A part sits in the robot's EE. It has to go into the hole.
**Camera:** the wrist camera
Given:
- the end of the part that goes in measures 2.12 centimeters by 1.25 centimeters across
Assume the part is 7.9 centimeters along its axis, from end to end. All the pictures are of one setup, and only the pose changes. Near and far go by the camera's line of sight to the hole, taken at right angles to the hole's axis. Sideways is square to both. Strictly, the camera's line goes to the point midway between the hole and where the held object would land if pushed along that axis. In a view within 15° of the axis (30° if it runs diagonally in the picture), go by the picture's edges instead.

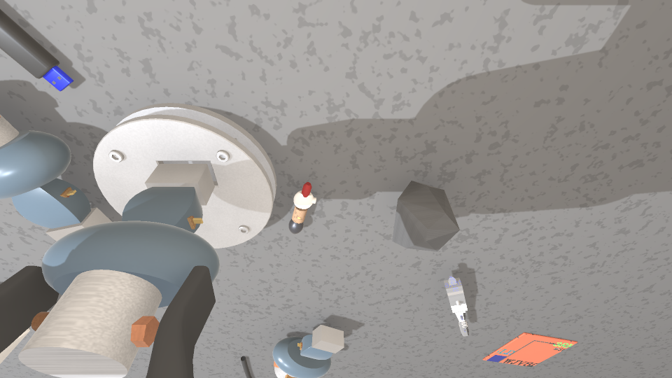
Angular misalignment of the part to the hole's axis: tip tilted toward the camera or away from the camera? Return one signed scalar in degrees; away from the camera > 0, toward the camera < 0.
0
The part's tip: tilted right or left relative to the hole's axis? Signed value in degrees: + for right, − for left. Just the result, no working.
0
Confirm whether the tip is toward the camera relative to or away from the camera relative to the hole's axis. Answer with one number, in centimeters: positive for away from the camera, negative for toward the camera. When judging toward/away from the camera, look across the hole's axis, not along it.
0.0
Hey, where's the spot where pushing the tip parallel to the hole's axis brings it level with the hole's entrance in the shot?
(188, 174)
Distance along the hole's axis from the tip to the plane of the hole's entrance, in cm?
0.0 cm

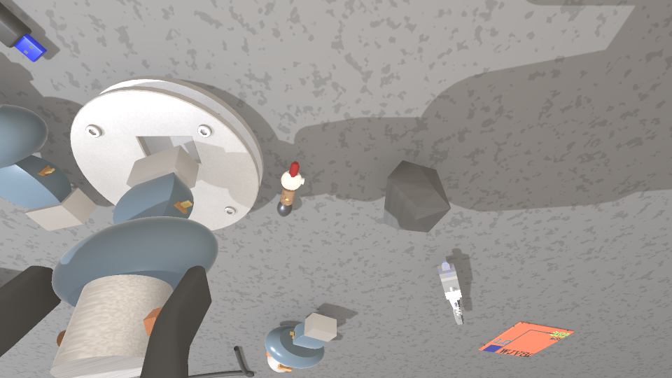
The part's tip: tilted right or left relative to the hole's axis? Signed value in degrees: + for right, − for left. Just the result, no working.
-12
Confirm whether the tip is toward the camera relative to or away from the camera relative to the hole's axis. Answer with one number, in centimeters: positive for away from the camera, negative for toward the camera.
0.2
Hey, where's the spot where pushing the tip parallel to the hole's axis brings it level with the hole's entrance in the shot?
(172, 156)
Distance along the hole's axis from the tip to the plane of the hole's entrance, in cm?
0.4 cm

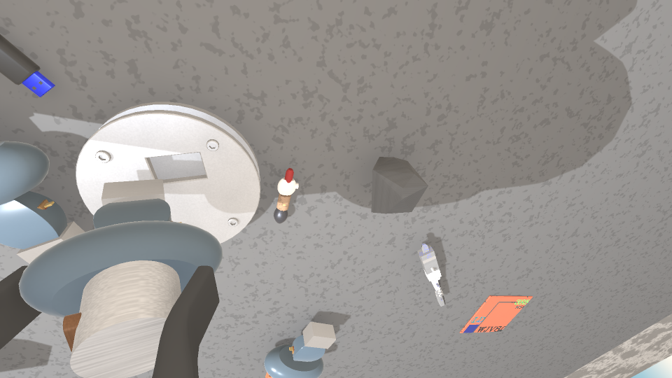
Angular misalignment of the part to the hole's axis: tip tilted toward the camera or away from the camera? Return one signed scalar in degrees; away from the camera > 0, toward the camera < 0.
9
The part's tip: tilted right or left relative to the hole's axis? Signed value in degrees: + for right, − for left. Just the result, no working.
-12
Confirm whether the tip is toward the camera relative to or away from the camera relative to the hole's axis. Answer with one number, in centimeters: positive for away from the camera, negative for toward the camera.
1.3
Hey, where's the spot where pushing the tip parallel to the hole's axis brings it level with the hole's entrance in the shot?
(142, 181)
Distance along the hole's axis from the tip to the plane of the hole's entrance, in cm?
0.9 cm

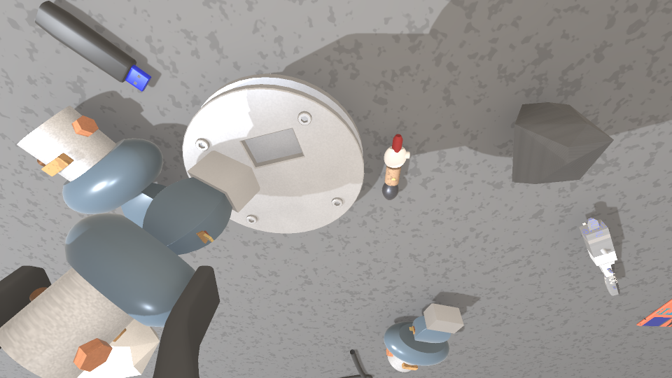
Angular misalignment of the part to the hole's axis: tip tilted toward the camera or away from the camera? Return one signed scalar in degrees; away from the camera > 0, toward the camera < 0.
-25
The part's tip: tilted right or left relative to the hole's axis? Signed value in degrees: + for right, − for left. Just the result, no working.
23
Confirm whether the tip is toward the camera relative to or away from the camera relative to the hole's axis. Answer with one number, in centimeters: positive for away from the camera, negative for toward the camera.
0.8
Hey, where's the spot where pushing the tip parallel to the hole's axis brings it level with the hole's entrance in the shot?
(243, 154)
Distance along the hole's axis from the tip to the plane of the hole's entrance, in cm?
1.0 cm

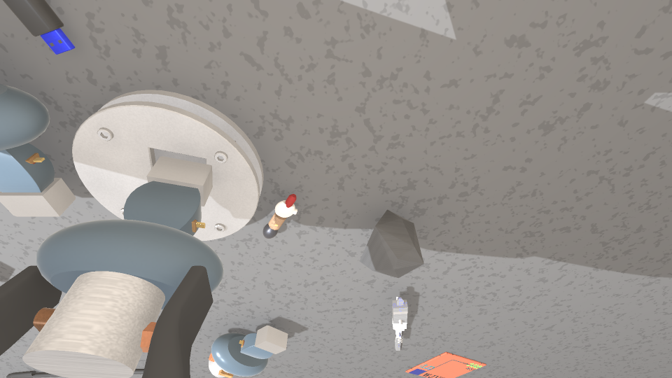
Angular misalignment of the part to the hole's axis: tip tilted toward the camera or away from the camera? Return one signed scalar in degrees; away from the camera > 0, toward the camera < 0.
-1
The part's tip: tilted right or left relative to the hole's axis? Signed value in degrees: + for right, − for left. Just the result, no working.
-1
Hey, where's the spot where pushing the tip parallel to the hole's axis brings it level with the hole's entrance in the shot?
(188, 170)
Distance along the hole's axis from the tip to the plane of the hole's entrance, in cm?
0.0 cm

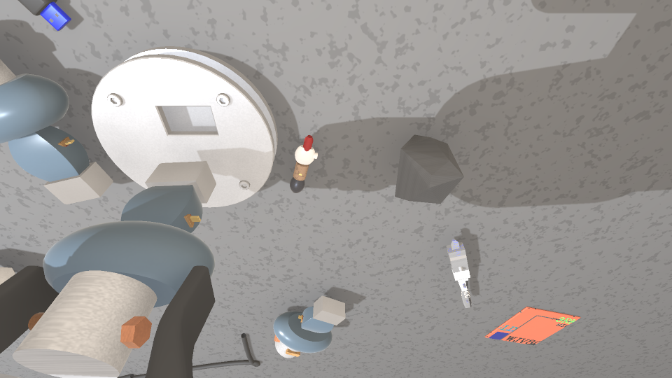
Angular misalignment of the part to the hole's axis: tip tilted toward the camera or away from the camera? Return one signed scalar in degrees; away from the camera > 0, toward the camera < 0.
-2
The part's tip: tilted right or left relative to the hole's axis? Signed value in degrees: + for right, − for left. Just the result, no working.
1
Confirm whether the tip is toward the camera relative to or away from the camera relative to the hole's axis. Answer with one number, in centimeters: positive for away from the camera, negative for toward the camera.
1.4
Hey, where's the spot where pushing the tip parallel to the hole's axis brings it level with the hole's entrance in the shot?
(199, 155)
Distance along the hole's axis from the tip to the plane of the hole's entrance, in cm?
1.4 cm

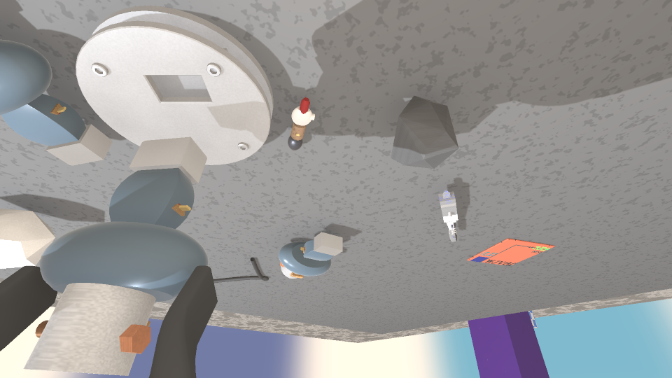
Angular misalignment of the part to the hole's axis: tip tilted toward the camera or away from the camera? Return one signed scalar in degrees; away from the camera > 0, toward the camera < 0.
-2
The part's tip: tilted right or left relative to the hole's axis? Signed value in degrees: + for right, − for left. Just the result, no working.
2
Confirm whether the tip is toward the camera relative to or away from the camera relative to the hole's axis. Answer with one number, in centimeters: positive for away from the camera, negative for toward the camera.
0.7
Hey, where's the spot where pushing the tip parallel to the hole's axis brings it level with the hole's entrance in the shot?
(191, 107)
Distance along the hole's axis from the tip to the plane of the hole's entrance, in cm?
2.4 cm

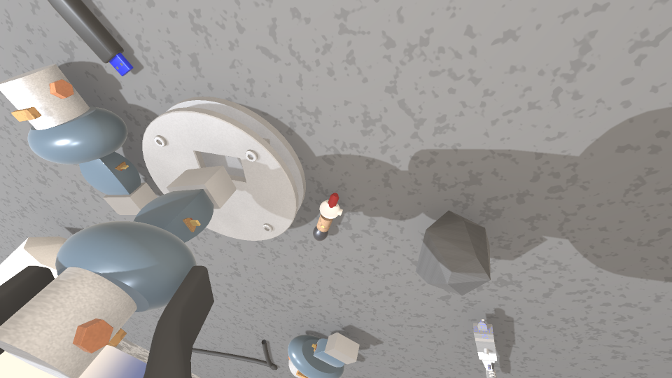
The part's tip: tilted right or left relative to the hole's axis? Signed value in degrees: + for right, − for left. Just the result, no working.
3
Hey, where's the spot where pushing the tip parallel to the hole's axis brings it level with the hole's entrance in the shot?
(221, 168)
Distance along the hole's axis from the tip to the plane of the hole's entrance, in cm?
0.8 cm
